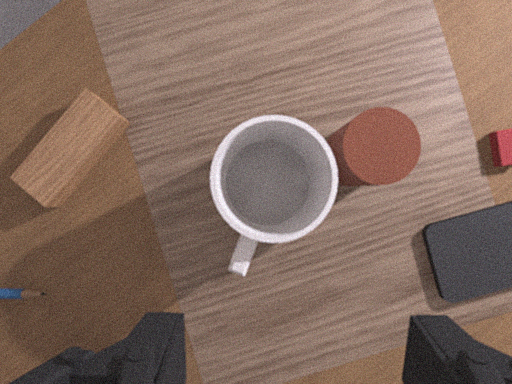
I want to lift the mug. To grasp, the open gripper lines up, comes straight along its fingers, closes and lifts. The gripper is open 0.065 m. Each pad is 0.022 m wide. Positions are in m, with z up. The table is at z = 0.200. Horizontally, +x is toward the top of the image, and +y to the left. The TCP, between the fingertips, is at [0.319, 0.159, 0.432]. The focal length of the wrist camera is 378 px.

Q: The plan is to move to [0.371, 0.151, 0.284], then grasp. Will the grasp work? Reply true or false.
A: false

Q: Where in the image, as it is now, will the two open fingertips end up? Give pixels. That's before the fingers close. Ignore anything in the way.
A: [235, 182] and [329, 183]

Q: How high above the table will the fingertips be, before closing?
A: 0.084 m

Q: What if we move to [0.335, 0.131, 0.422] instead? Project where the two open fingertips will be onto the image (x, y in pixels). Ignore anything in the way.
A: [277, 283] and [478, 286]

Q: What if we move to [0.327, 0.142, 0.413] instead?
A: [243, 300] and [430, 302]

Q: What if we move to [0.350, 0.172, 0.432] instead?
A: [141, 243] and [361, 245]

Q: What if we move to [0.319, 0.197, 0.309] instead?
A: [159, 265] and [263, 266]

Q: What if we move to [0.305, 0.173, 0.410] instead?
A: [156, 360] and [339, 362]

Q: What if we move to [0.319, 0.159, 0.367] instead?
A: [210, 289] and [348, 290]
